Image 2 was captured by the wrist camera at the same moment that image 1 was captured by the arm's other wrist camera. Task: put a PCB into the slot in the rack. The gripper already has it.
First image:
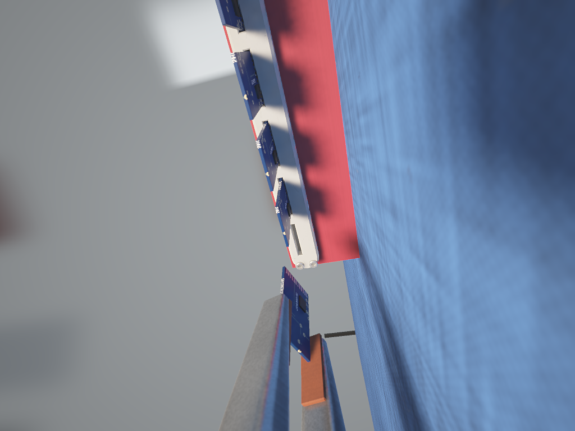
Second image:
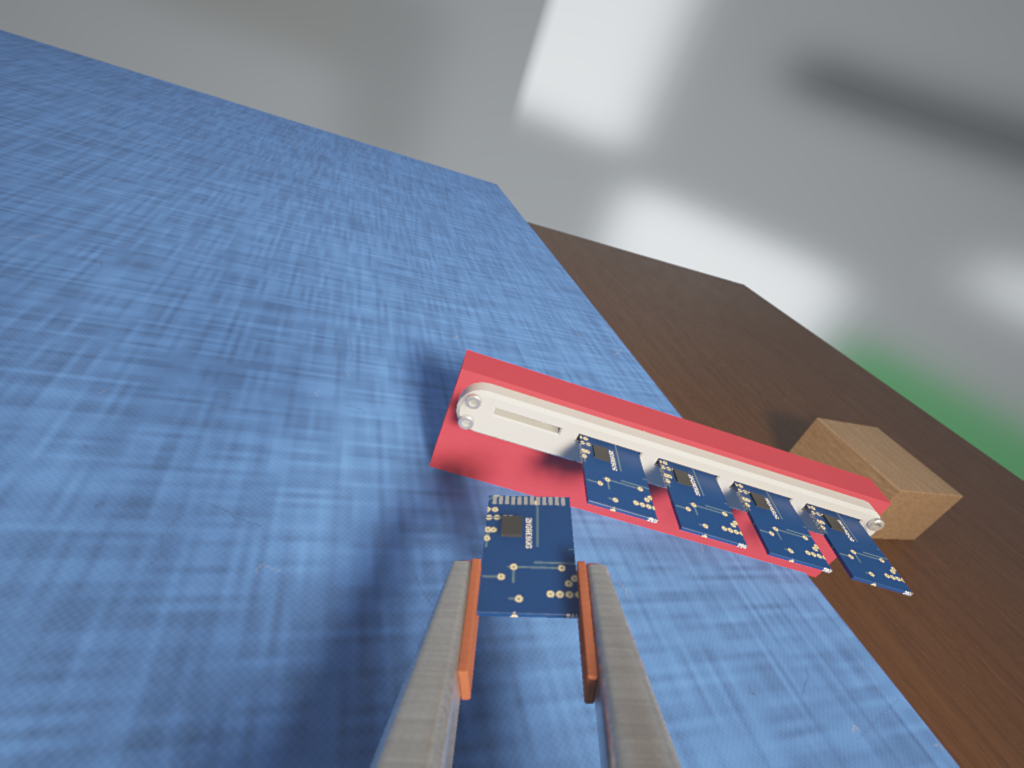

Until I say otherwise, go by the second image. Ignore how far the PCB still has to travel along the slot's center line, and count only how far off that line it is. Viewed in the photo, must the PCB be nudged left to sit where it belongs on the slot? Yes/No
Yes

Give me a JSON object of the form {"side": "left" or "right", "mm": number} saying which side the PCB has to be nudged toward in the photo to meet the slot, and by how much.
{"side": "left", "mm": 1.2}

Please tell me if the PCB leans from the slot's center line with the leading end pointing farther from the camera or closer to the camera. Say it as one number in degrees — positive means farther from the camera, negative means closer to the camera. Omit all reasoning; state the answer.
0

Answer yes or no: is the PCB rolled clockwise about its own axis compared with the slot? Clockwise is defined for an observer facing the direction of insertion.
no

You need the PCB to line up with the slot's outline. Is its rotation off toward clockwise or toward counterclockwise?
It's off toward counterclockwise.

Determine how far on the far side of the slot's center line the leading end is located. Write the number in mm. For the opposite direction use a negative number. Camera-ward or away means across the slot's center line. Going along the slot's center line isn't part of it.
0.6
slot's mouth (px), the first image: (296, 240)
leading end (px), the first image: (295, 281)
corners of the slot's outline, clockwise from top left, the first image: (290, 225), (294, 224), (302, 255), (298, 255)
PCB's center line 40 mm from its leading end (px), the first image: (294, 343)
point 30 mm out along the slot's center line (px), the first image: (296, 269)
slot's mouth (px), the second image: (527, 421)
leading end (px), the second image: (529, 497)
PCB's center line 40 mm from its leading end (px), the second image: (528, 607)
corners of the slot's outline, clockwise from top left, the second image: (495, 408), (561, 428), (558, 434), (492, 414)
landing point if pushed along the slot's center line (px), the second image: (530, 423)
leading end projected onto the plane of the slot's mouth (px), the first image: (296, 239)
